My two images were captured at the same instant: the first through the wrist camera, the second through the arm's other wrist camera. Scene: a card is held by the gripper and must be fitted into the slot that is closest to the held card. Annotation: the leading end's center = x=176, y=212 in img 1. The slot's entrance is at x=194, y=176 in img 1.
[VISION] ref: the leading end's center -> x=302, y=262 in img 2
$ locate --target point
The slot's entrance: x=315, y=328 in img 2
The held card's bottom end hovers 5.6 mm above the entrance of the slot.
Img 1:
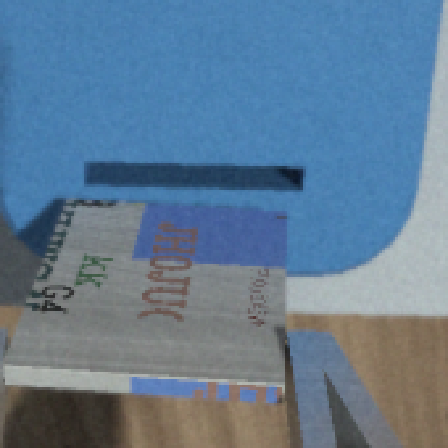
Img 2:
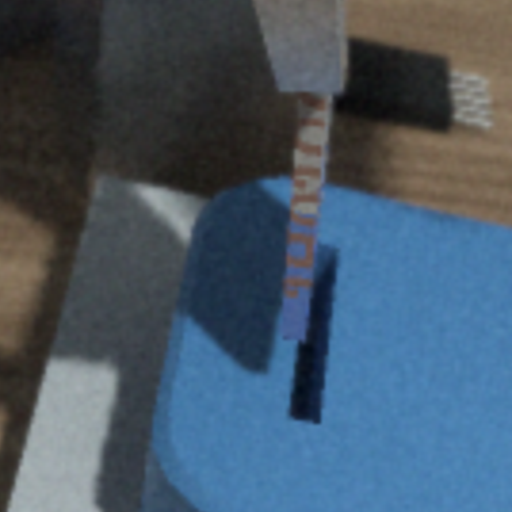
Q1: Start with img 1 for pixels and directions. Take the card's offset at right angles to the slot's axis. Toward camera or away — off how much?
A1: 2.2 mm away from the camera.
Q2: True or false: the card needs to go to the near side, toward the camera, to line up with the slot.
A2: True
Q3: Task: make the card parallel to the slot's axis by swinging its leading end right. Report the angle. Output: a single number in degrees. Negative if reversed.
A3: -5
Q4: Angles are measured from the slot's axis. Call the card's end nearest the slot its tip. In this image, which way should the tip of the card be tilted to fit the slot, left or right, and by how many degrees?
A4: Left, 5 degrees
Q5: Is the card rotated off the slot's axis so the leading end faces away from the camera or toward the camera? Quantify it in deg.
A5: Toward, 6°
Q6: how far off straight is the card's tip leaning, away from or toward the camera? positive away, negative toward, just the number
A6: -6°
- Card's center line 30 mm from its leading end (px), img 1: x=144, y=372
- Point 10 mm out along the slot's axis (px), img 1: x=194, y=208
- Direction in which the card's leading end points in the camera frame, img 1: [0.09, -0.56, 0.83]
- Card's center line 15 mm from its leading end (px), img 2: x=316, y=108
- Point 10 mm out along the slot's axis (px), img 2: x=335, y=242
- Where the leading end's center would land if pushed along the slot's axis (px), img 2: x=292, y=309
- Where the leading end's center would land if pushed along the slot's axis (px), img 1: x=176, y=195
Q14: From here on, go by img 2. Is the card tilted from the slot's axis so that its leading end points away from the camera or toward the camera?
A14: Toward
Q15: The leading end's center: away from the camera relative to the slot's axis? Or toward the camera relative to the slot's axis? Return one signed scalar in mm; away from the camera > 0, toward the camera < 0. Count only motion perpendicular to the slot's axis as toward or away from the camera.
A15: 1.8
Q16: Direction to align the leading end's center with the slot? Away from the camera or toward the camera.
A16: Toward
